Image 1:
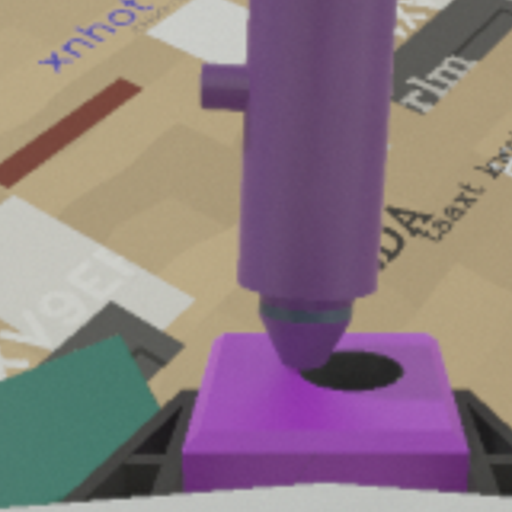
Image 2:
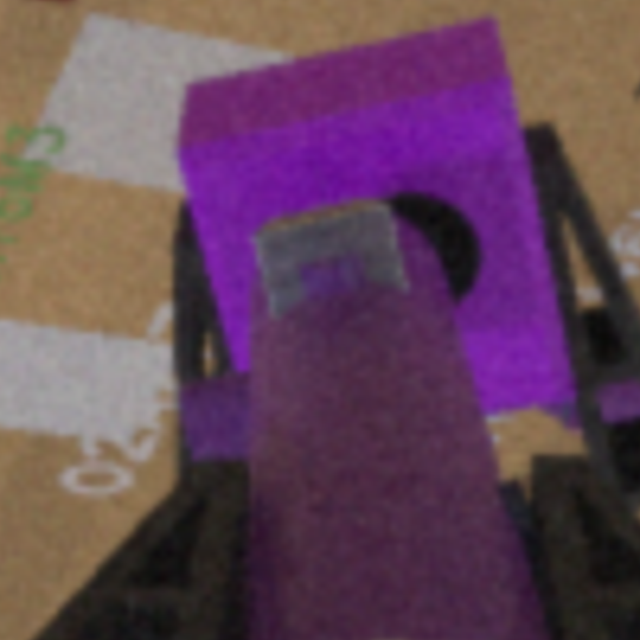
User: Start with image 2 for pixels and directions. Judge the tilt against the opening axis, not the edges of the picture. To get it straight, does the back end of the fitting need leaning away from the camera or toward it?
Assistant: Away from the camera
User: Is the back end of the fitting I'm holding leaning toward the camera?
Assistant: Yes.
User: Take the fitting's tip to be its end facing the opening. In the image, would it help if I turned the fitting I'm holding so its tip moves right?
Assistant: Yes
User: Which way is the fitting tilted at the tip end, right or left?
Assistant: Left
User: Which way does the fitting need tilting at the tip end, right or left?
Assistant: Right
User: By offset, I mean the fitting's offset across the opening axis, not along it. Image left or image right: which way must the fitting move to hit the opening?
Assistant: Image right
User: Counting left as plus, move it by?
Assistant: -5 mm
